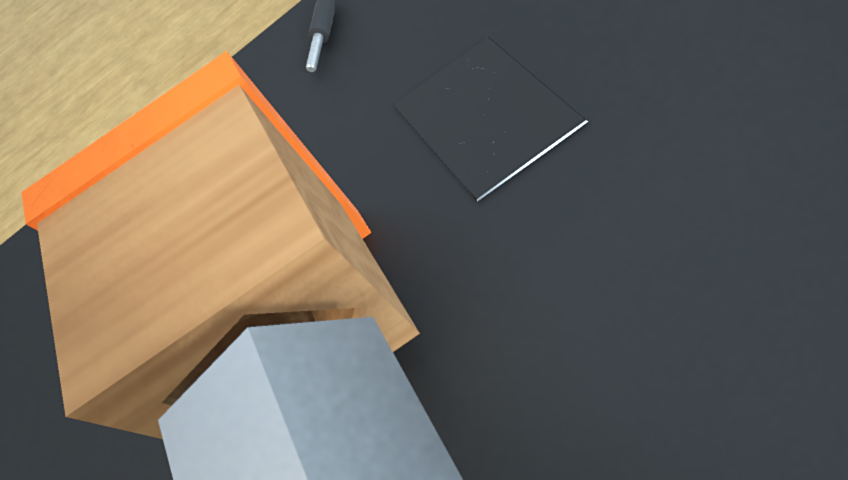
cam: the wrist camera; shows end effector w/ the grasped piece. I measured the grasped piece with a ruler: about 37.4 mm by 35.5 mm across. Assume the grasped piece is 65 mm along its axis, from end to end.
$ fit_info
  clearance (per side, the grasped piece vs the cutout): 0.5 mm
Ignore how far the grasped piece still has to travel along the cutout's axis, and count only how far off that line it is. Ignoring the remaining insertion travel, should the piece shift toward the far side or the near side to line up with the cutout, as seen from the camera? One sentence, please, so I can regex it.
It should shift toward the far side.
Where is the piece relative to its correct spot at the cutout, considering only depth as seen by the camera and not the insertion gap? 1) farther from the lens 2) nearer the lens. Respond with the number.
2
